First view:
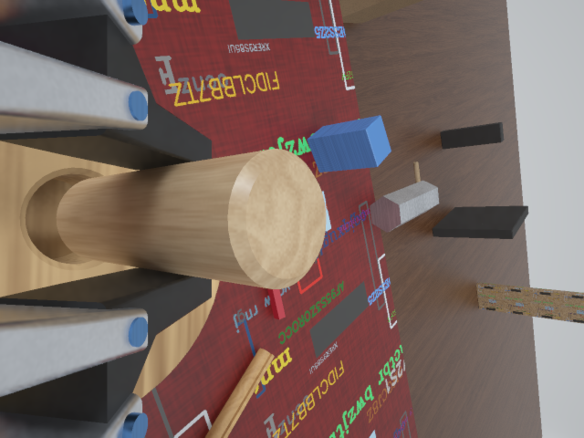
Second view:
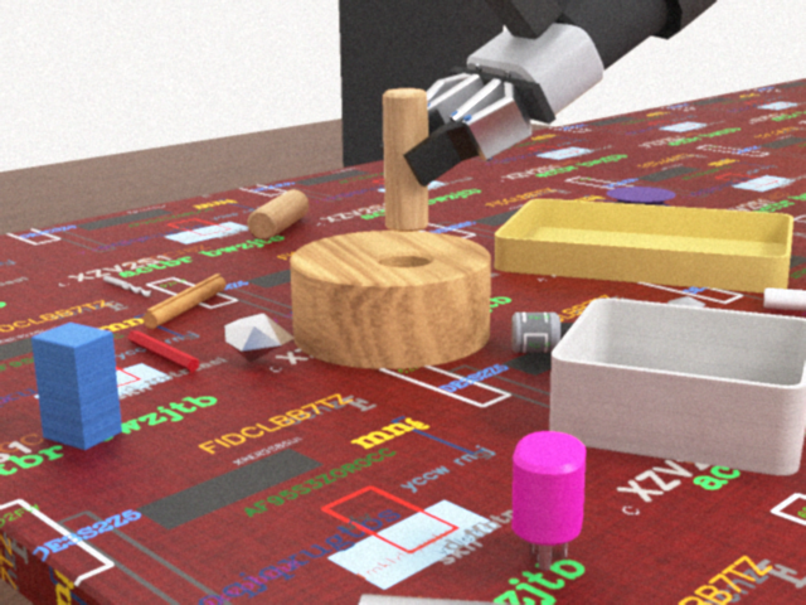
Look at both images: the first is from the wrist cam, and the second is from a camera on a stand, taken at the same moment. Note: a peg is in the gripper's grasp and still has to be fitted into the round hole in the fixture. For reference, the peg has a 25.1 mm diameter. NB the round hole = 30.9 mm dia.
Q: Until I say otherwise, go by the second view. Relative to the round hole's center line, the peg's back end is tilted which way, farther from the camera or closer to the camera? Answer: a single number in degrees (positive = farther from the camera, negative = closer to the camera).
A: 0

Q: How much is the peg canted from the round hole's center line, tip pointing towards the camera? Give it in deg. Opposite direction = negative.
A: 0

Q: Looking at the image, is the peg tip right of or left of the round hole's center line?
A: Right

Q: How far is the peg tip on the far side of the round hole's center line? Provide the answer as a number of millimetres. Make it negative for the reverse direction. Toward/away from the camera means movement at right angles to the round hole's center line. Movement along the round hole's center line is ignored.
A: 0.6
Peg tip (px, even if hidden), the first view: [99, 219]
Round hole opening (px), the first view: [79, 219]
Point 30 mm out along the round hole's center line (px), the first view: [121, 219]
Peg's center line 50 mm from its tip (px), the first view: [195, 219]
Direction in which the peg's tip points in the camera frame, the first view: [-0.75, 0.00, 0.66]
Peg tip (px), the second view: [406, 227]
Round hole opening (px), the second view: [404, 259]
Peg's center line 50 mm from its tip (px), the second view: [405, 141]
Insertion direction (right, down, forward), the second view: [0.01, 0.95, 0.31]
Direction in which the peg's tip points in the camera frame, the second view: [0.01, 0.95, 0.31]
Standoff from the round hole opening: 19.0 mm
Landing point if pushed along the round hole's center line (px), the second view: [407, 259]
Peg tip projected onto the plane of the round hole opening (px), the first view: [74, 219]
